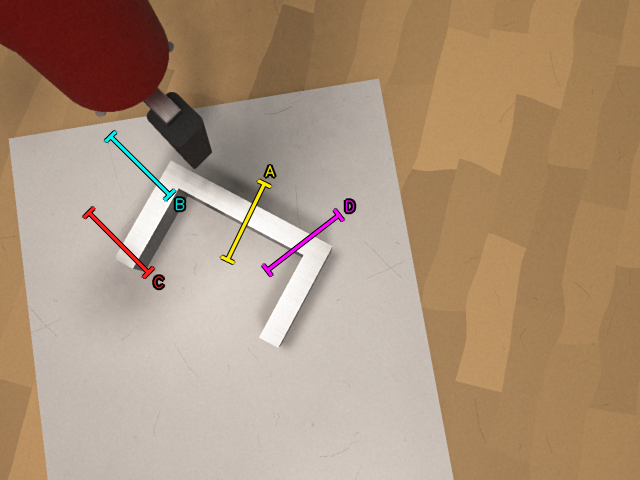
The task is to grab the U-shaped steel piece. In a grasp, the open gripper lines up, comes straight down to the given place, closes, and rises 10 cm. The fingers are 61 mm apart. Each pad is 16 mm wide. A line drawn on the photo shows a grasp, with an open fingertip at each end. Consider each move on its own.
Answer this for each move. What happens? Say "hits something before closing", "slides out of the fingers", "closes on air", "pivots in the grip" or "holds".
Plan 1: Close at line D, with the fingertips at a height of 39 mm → closes on air
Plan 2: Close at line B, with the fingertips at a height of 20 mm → hits something before closing
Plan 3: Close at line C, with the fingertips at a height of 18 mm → pivots in the grip
